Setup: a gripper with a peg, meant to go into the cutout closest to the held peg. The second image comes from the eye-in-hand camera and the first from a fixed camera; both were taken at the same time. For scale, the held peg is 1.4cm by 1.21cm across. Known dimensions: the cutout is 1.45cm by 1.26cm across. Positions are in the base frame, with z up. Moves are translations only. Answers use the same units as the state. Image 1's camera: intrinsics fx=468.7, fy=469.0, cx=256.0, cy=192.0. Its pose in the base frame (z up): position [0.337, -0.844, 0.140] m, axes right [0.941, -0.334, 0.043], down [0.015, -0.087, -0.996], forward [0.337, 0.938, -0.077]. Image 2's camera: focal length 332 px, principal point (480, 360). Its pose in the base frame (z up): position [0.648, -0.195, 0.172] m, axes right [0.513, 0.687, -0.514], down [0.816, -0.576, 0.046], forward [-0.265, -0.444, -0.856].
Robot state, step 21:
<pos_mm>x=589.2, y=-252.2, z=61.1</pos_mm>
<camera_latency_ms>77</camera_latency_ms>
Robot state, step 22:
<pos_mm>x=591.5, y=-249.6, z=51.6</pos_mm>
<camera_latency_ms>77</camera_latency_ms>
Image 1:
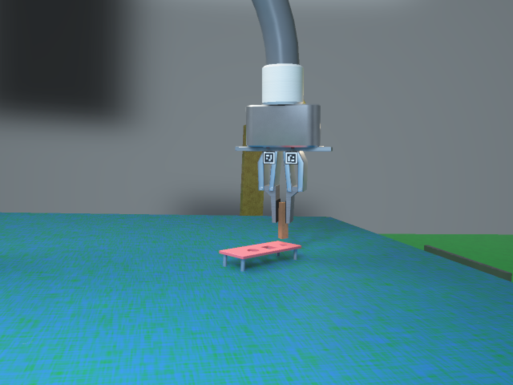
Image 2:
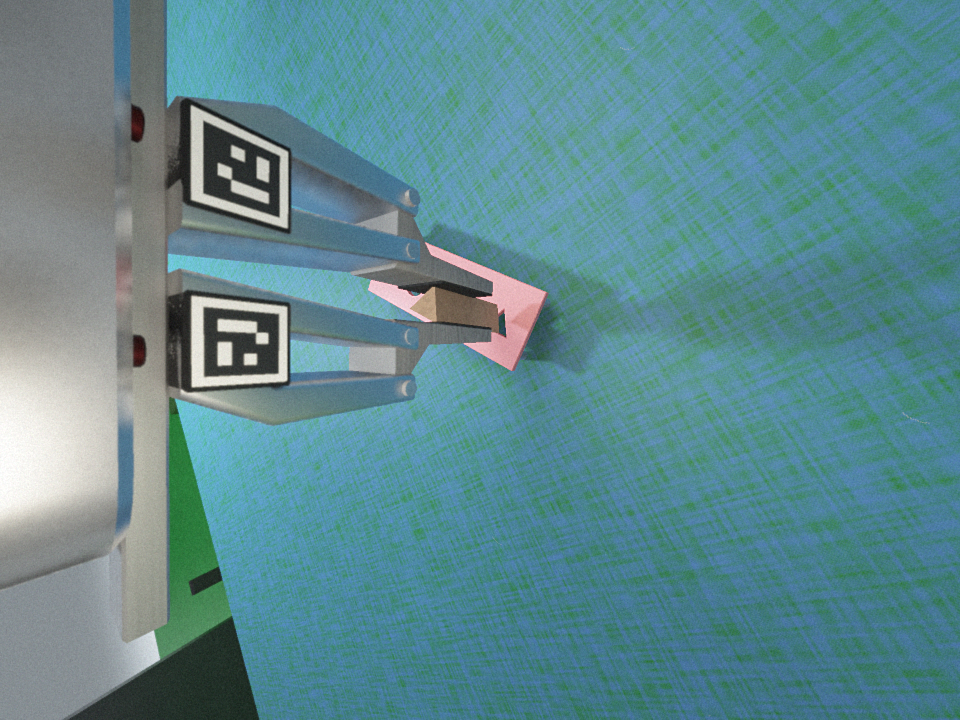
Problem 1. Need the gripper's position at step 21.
x=589.2, y=-252.2, z=61.1
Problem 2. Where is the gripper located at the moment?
x=591.5, y=-249.6, z=51.6
